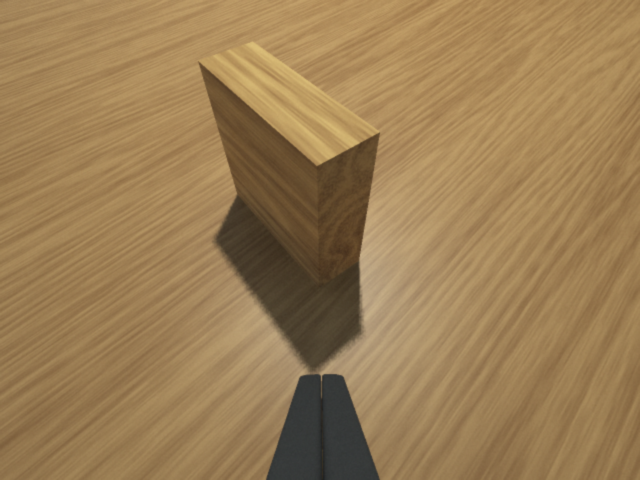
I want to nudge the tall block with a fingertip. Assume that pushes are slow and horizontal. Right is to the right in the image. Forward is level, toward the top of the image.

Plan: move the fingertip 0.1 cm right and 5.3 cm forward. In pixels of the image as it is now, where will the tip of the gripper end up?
(323, 243)

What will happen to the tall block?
It slides, and turns counterclockwise by about 10° (seen from above).
